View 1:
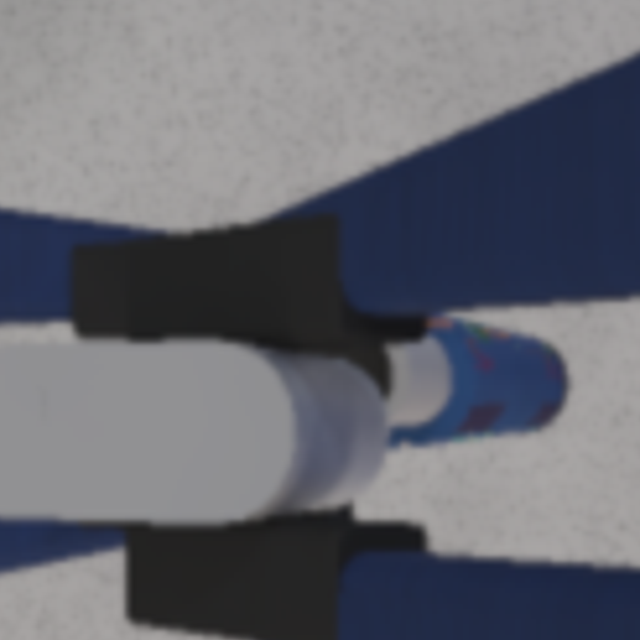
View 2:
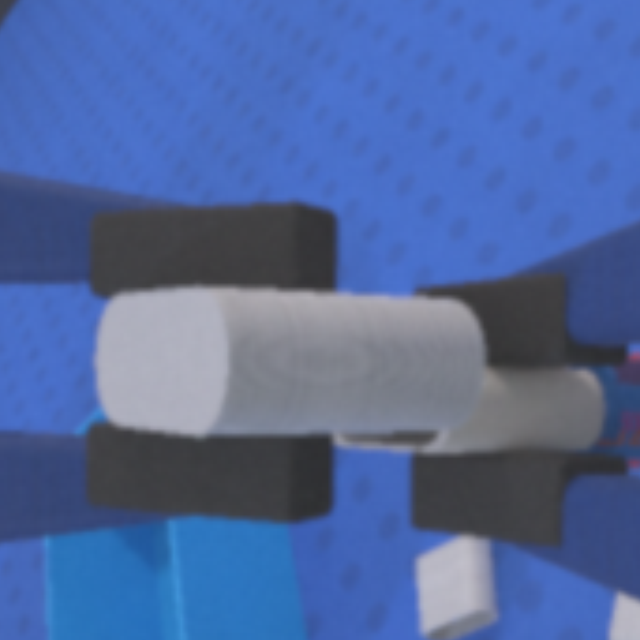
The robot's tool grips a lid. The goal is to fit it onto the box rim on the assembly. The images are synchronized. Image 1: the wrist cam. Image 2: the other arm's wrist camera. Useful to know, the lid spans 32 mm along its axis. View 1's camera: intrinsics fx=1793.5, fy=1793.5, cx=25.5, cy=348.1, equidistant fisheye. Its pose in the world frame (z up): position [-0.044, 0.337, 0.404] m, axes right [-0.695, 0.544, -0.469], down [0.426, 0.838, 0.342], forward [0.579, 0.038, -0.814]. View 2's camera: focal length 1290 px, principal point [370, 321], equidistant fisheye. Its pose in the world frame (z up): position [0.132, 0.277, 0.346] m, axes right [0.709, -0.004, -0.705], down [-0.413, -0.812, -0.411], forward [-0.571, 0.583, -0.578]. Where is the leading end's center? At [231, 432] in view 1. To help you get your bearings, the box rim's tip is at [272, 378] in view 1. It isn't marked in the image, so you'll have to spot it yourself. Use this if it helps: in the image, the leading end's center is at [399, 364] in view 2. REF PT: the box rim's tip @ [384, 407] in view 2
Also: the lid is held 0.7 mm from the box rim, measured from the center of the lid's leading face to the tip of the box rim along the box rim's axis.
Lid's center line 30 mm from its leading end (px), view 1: [113, 431]
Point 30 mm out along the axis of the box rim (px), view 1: [174, 374]
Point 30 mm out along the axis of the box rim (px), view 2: [154, 403]
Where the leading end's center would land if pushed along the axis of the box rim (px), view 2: [404, 364]
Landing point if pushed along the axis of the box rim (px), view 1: [233, 432]
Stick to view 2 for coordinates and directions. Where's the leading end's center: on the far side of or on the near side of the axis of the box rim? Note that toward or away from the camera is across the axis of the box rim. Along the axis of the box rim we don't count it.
Near side
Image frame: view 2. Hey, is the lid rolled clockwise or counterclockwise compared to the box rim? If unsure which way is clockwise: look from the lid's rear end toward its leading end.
Clockwise
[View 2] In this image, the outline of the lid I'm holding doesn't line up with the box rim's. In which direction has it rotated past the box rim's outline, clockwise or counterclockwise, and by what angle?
Clockwise, 1.6°.
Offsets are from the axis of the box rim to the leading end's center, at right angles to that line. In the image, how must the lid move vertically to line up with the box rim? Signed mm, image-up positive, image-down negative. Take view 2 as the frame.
-5 mm
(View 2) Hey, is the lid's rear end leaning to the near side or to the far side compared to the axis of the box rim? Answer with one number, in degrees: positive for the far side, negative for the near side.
-2.0
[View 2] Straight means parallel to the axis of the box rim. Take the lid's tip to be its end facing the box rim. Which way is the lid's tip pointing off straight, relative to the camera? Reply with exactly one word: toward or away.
away
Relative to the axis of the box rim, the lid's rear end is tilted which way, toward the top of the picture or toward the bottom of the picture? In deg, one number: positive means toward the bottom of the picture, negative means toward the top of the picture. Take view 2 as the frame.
+1.1
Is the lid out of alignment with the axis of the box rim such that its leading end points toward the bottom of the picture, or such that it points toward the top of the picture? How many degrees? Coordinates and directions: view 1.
Down, 1.1°
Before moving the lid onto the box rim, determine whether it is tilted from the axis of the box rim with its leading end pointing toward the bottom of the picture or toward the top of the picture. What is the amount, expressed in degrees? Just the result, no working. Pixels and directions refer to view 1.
Down, 1.1°
